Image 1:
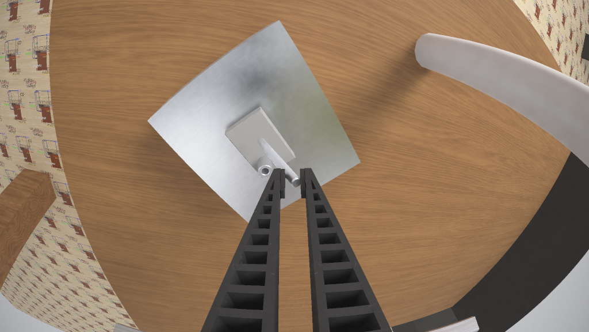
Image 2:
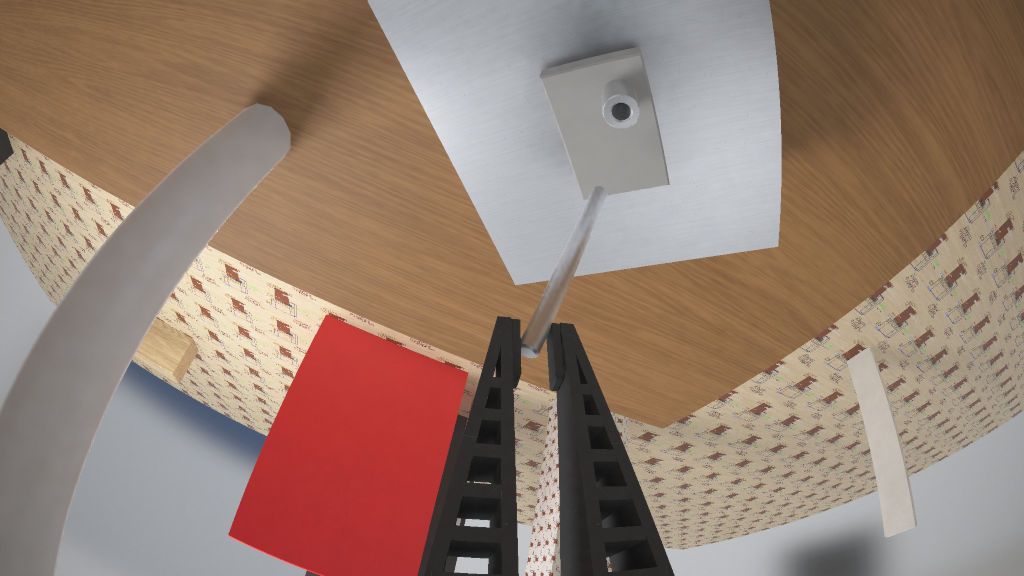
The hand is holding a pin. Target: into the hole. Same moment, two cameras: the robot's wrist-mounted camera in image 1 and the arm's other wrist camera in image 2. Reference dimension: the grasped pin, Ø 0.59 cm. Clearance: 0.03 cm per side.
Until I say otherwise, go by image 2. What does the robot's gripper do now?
Swing the pin's rear end 14° to the right, pivoting on its tip. Move the pin 9 mm to the right and 29 mm nearer to the camera. Then guide it straight in.
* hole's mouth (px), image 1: (265, 171)
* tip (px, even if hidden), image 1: (260, 141)
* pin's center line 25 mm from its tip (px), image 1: (270, 152)
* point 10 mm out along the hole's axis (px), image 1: (266, 178)
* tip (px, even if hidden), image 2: (600, 191)
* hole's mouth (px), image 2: (621, 112)
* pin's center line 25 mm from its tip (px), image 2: (580, 235)
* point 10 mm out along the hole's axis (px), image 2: (623, 124)
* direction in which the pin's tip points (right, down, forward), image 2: [0.39, -0.72, 0.58]
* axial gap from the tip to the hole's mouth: 3 mm
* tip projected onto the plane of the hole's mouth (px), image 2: (600, 186)
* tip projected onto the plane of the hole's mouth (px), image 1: (260, 139)
